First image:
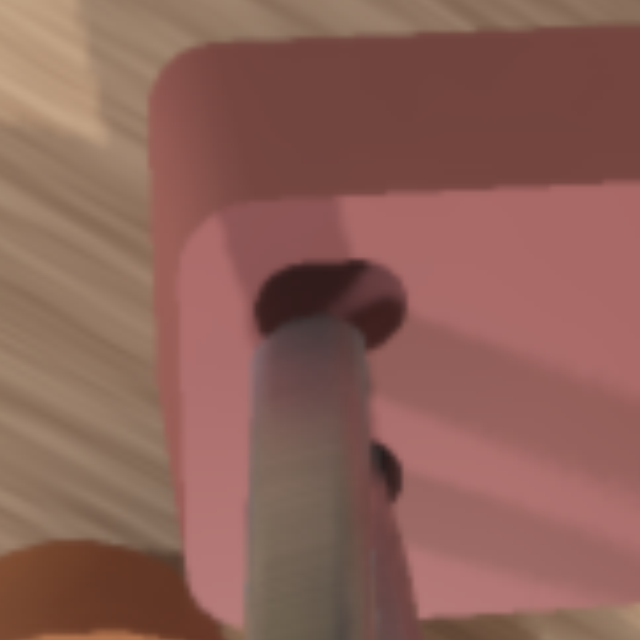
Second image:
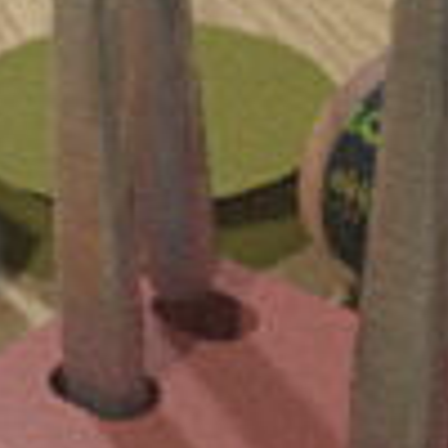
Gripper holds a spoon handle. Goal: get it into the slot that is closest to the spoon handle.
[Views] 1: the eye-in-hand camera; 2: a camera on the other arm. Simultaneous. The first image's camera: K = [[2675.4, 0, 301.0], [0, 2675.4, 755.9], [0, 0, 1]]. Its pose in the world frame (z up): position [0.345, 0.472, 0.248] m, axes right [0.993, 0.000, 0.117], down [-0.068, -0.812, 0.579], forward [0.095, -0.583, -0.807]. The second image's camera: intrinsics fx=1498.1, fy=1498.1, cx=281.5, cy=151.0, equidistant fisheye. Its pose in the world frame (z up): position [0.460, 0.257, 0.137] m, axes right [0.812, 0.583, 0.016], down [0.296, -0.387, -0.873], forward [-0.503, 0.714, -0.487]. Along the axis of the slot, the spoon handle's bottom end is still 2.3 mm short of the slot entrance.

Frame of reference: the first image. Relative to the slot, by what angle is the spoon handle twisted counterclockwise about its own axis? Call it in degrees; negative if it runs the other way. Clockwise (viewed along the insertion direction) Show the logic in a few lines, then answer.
Across its leading end, its midline runs from [276, 342] to [341, 325]
Matched to the slot, that would run from [274, 334] to [342, 334]
So it's rolled about 17° counterclockwise
So: 17

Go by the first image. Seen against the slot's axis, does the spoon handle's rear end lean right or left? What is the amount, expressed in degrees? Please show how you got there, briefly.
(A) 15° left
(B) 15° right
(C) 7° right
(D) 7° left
Leading end at [308, 334]
30 mm back along its center line: [309, 511]
If it were straight, that would be at [354, 508]
The difference has a component of 44.3 px left
At about 12.88 px/mm, that's 44.3 / 12.88 = 3.4 mm
Its rear end leans asin(3.4 / 30) = 7° that way, so its leading end points right
So: D

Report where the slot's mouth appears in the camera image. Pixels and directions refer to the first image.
[330, 308]

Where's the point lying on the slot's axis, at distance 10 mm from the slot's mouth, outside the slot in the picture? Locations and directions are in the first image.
[345, 361]

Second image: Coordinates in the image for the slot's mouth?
[204, 312]

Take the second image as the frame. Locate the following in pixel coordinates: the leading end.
[182, 294]

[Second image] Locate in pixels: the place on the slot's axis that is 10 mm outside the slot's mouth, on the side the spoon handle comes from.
[203, 239]

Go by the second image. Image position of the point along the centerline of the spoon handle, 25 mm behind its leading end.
[156, 94]

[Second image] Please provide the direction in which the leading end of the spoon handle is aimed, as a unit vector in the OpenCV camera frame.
[0.08, 0.90, 0.43]

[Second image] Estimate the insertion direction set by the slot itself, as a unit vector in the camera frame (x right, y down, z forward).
[-0.02, 0.87, 0.49]

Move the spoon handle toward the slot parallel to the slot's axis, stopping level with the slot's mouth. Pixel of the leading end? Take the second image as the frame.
[183, 310]

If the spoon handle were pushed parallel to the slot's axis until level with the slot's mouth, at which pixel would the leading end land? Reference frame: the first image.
[305, 322]
